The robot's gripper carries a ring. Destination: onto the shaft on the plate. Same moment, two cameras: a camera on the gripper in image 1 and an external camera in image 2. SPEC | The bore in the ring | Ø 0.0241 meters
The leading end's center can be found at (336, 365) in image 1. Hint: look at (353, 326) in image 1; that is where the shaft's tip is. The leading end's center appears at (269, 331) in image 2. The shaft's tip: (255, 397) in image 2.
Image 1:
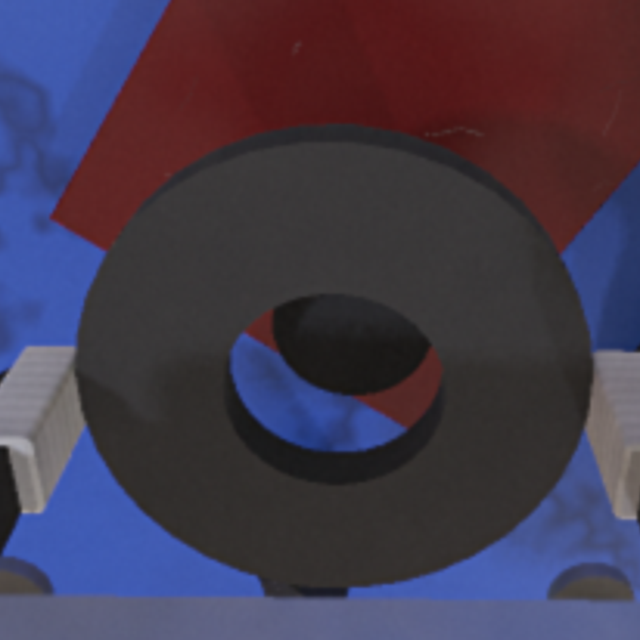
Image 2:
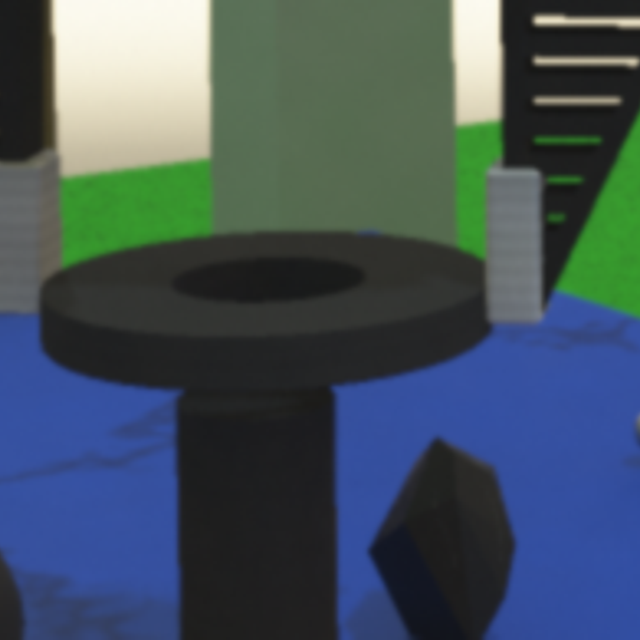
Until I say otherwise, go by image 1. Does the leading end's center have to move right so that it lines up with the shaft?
yes
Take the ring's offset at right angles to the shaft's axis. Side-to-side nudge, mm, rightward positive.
2 mm
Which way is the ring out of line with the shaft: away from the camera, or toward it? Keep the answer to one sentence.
It is out of line away from the camera.
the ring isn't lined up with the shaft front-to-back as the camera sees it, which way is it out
back, away from the camera
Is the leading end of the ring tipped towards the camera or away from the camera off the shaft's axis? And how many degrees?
0°
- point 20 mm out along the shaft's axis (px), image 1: (348, 414)
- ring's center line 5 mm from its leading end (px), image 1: (335, 387)
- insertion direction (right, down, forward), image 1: [0.01, -0.50, 0.87]
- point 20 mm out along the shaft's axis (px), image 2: (253, 238)
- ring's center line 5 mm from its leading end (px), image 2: (269, 292)
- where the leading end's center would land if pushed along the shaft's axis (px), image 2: (270, 396)
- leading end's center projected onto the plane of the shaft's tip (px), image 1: (339, 332)
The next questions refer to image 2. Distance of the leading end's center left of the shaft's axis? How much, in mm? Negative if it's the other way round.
-2
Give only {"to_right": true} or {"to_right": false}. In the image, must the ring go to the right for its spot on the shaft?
{"to_right": false}
